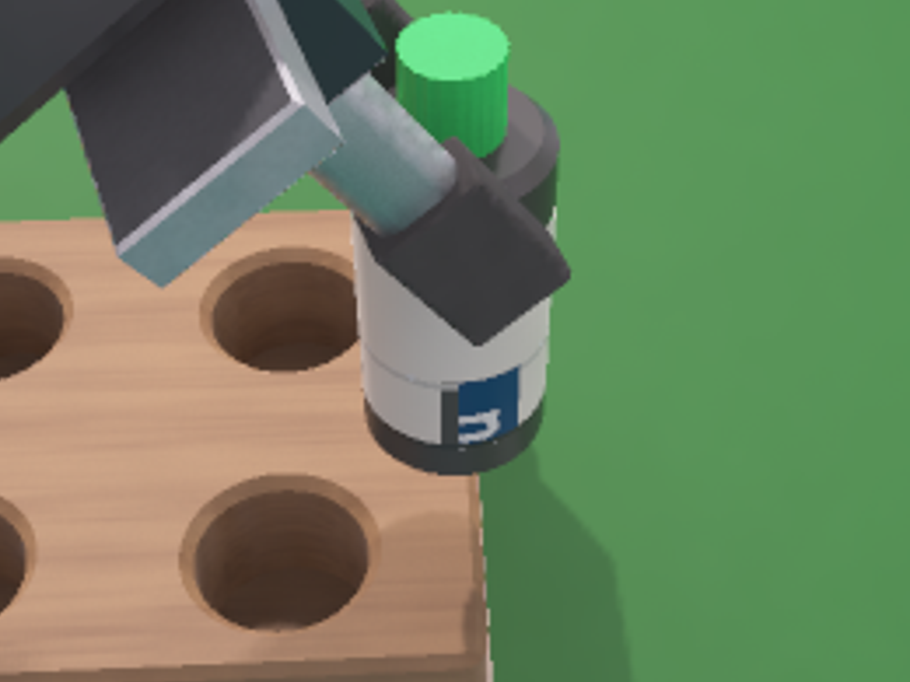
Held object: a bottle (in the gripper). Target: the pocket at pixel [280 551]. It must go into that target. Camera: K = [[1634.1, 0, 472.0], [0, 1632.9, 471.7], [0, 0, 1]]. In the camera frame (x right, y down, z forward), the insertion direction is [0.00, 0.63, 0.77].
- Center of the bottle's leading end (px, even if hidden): (454, 415)
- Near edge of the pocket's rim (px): (283, 624)
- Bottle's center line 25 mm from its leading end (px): (453, 293)
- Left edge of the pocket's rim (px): (191, 559)
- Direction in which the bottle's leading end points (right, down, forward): [-0.01, 0.64, 0.77]
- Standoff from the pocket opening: 22 mm
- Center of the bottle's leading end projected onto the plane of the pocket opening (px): (455, 509)

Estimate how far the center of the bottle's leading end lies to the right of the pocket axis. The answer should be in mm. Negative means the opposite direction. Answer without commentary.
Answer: +28

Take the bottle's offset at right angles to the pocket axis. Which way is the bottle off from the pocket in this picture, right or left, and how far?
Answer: Right, 28 mm

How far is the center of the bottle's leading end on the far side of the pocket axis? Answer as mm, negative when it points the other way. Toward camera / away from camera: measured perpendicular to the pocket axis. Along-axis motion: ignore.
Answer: +5

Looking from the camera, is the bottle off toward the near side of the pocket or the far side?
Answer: Far side
